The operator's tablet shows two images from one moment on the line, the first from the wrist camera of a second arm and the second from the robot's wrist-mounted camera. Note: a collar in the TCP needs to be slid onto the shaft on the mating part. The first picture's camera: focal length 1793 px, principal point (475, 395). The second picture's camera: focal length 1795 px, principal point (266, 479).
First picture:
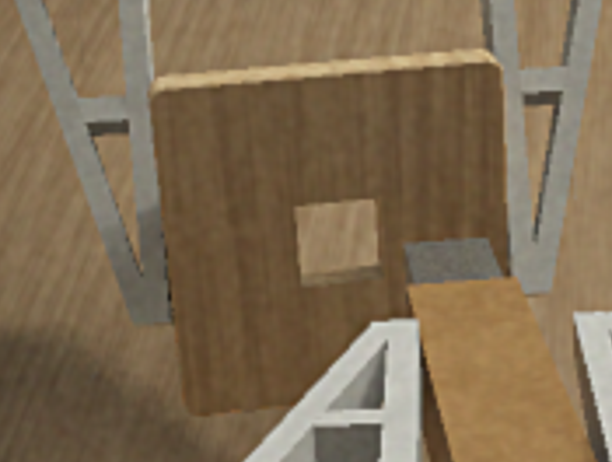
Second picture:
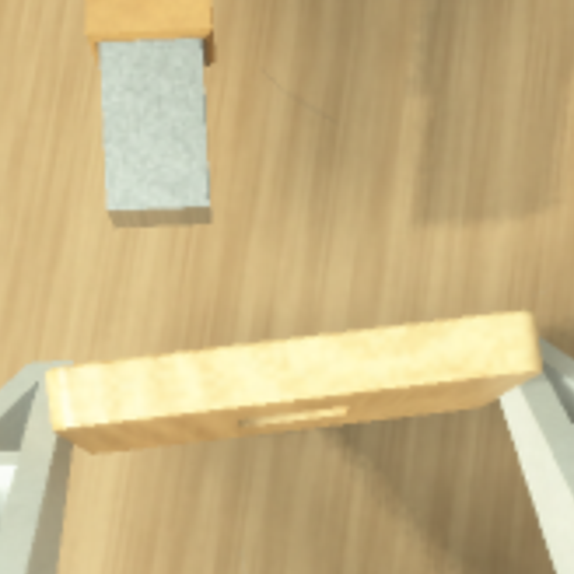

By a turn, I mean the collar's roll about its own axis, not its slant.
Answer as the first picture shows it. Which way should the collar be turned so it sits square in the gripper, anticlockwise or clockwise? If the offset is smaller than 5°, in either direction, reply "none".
none
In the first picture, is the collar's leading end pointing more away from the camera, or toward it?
Toward
